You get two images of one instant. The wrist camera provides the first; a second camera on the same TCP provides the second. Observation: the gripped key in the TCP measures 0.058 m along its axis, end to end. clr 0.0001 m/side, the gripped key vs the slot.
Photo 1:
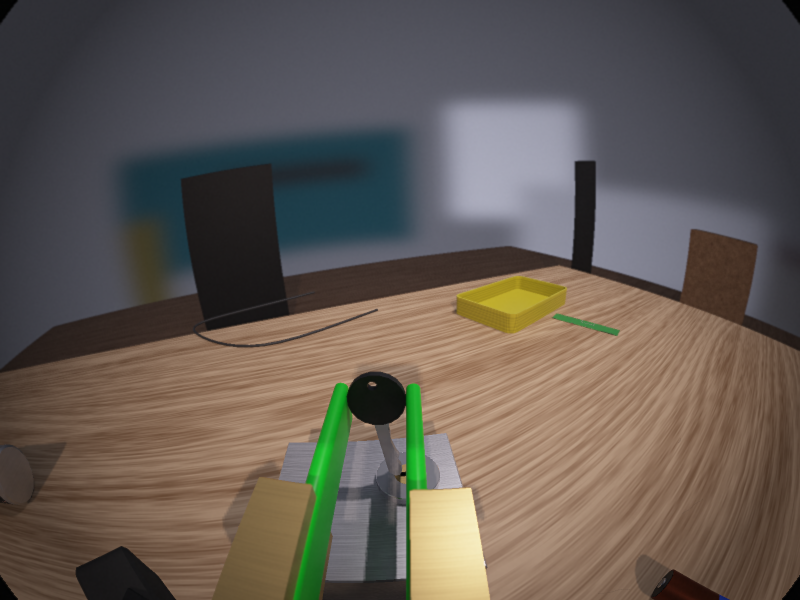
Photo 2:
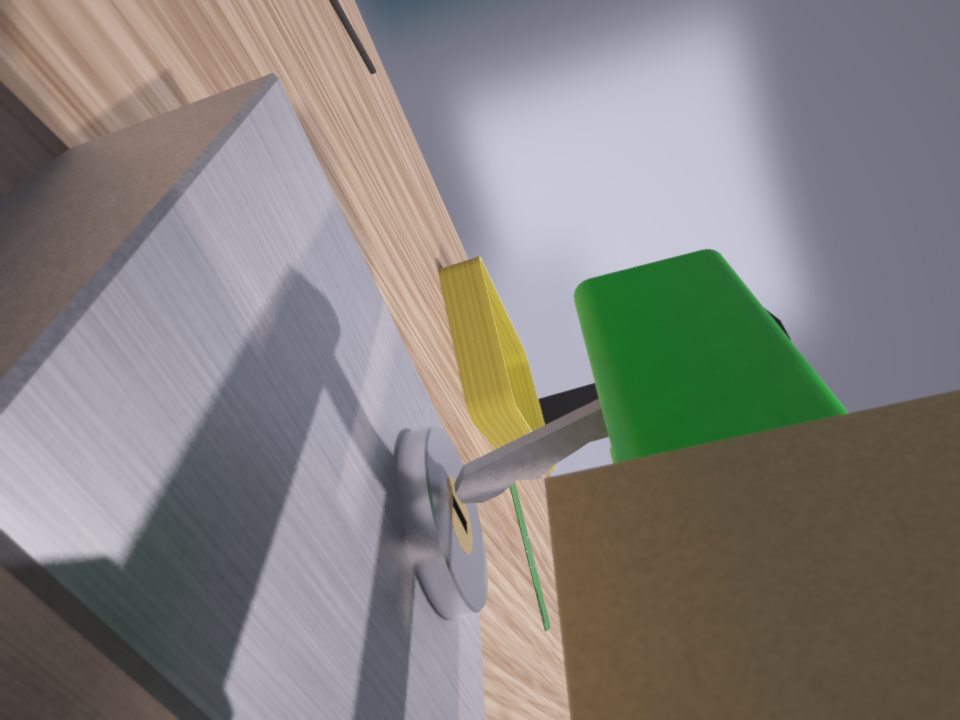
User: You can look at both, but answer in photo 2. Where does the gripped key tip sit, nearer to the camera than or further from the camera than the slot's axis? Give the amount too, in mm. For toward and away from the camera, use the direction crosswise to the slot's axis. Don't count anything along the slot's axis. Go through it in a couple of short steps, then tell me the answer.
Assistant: Photo 2: tip at x=457, y=493, slot at x=459, y=514
Photo 1: tip at x=397, y=473, slot at x=407, y=473
Let g be the gap along the axis, d the offset away from photo 2's camera, and s the offset downward in photo 2
s ≈ -3.4 mm
In photo 2 it looks 0.5 mm out along the axis: 0.97 g + 0.22 d = 0.5
In photo 1 it looks -5.0 mm across the axis (right is positive): 0.67 d + 0.74 s = -5.0
Solving: g = 1.4 mm, d = -3.7 mm
Answer: 3.7 mm nearer

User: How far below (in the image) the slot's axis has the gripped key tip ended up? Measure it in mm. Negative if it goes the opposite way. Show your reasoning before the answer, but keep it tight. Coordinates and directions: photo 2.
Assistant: Tip at x=457, y=493, slot at x=459, y=514
Gap along the axis ≈ 1.4 mm
Pushed straight in, it lands at x=450, y=495
Its miss has a component of 20.8 px toward the top of the picture
Scale that way ≈ 6.11 px/mm
Offset = 20.8 / 6.11 = 3.4 mm
Answer: -3.4

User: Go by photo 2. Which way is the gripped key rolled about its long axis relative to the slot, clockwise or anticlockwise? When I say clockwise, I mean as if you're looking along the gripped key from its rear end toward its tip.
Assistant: Clockwise

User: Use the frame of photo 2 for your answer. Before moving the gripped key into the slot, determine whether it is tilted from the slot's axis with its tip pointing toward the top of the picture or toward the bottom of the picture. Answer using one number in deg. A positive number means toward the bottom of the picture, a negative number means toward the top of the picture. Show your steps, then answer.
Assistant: Tip at x=457, y=493
20 mm back along its center line: x=567, y=440
If it were straight, that would be at x=575, y=462
The difference has a component of 23.3 px toward the top of the picture
At about 6.3 px/mm, that's 23.3 / 6.3 = 3.7 mm
Its rear end leans asin(3.7 / 20) = 11° that way, so its tip points toward the bottom of the picture
Answer: +11
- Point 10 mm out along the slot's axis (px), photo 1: x=407, y=461
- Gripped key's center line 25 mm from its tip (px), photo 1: x=386, y=435
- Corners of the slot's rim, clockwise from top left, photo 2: x=452, y=493, x=466, y=522, x=467, y=535, x=452, y=506
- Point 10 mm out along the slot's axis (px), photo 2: x=516, y=499
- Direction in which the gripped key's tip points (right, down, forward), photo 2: [-0.89, 0.45, 0.11]
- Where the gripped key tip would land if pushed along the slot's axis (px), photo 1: x=397, y=474

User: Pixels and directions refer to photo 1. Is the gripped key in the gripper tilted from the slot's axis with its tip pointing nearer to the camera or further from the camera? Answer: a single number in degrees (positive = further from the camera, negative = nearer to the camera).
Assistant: -7
